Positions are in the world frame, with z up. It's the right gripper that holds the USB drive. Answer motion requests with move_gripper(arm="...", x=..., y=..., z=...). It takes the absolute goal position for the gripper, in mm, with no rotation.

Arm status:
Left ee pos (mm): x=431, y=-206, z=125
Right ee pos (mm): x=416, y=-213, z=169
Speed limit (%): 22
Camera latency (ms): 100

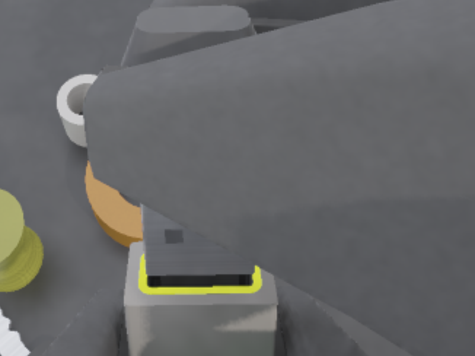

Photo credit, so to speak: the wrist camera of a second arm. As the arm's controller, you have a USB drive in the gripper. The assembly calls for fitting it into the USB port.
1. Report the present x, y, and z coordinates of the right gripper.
x=416, y=-213, z=169
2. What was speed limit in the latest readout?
22%
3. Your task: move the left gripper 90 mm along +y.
move_gripper(arm="left", x=431, y=-116, z=125)
